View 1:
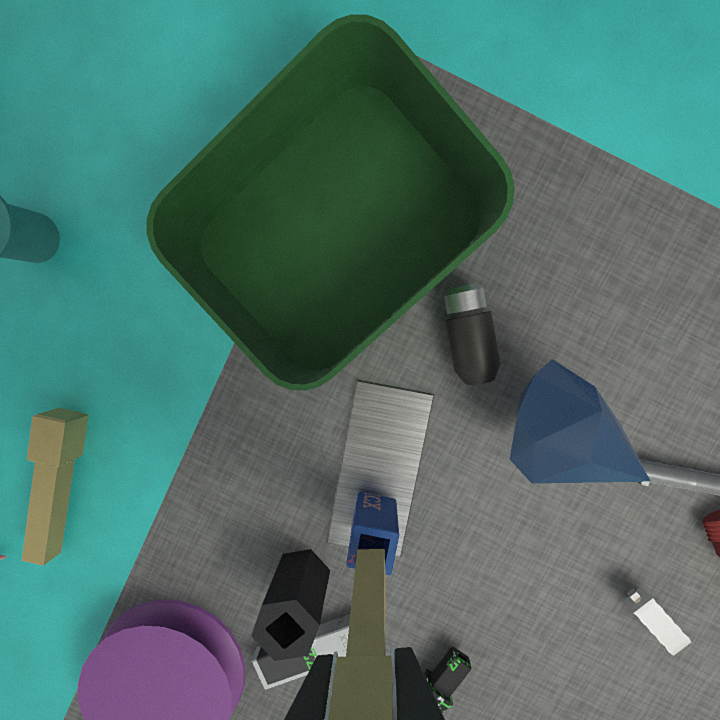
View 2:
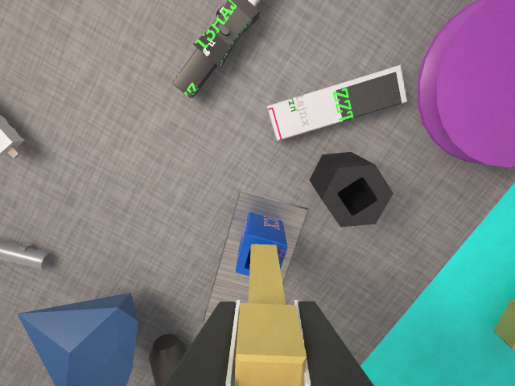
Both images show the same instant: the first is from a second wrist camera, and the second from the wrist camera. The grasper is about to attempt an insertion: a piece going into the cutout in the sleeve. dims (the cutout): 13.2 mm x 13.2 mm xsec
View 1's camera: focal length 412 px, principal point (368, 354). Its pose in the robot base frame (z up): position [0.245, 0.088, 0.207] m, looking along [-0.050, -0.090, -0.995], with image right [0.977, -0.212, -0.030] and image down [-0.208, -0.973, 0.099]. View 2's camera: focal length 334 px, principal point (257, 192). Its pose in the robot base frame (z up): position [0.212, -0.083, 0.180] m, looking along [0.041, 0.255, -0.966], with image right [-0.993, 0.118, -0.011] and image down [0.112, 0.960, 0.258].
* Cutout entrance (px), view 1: (372, 550)
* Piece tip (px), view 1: (371, 561)
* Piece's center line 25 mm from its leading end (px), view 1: (369, 604)
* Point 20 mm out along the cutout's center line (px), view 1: (371, 579)
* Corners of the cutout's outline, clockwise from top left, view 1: (360, 533), (390, 539), (384, 567), (355, 561)
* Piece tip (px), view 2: (263, 256)
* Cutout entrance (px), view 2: (261, 259)
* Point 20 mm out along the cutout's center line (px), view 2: (261, 281)
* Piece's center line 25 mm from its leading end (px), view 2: (264, 281)
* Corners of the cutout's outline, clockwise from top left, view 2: (251, 243), (278, 250), (270, 275), (244, 268)
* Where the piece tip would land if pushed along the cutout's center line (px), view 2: (263, 253)
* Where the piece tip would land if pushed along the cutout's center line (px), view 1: (371, 557)
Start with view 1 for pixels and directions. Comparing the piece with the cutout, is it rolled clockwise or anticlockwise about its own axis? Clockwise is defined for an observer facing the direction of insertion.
Anticlockwise
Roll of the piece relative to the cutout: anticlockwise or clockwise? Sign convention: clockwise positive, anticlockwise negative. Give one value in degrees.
-13
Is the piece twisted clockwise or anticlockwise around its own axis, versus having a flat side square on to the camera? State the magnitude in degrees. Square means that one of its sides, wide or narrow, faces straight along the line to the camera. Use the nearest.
6 degrees anticlockwise
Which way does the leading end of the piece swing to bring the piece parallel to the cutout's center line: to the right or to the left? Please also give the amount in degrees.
0 degrees
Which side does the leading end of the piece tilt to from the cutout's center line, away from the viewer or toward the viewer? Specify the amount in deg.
3 degrees toward
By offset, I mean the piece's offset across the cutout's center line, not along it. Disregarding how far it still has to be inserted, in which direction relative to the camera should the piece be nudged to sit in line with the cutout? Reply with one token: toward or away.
toward
